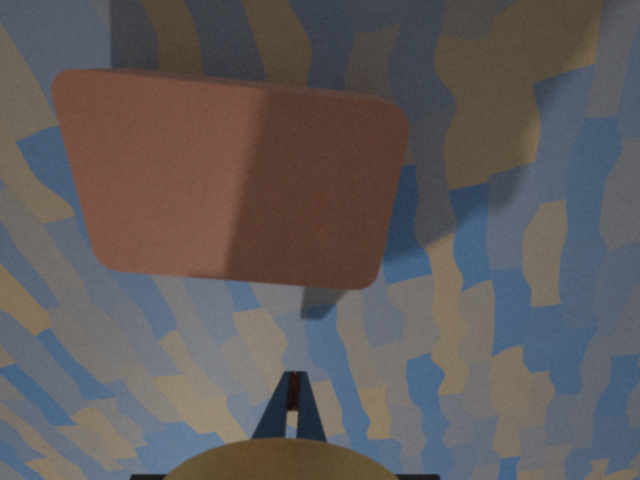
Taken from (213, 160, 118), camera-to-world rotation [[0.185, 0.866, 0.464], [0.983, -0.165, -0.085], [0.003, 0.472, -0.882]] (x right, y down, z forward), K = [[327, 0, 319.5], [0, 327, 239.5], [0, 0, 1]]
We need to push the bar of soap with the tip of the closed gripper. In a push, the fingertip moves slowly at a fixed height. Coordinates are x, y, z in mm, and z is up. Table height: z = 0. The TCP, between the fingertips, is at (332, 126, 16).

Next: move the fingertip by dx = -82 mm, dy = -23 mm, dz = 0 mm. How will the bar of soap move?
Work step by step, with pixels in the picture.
The push goes from (295, 373) to (178, 221).
In the picture, it goes mostly up.
The center of mass is at (246, 183).
The push's line passes left of the center of mass.
Pushing up, left of the center of mass, turns it clockwise.
Answer: It slides, and turns clockwise by about 20° (seen from above).

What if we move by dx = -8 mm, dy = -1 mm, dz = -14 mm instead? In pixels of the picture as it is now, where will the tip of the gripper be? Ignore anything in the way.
(292, 339)
